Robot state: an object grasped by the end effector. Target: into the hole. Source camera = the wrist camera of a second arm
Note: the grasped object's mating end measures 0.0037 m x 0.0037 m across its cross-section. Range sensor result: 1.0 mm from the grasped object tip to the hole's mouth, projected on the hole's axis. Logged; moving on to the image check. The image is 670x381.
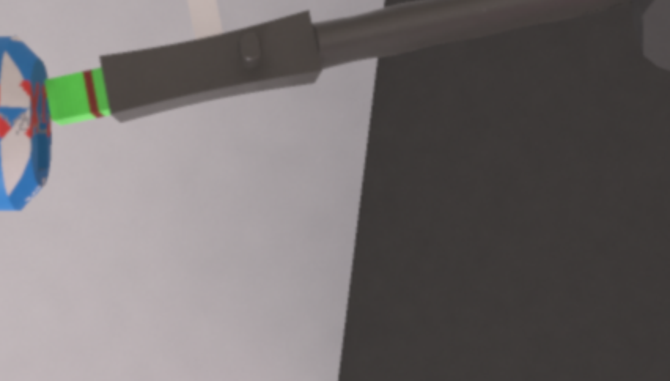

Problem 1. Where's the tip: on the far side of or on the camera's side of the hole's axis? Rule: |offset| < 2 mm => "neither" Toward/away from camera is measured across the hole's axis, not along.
neither

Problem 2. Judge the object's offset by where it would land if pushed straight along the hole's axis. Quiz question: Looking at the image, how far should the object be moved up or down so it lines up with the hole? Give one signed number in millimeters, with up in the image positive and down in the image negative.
-4 mm

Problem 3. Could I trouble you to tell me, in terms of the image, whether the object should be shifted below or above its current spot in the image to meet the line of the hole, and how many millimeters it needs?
Below, 4 mm

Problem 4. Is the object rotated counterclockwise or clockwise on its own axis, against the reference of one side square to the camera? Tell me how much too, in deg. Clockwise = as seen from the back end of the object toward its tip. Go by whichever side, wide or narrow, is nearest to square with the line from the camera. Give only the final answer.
clockwise, 9°
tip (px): (52, 103)
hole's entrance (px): (42, 146)
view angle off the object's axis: 80°
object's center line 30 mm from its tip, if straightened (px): (412, 94)
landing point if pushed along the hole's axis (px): (41, 103)
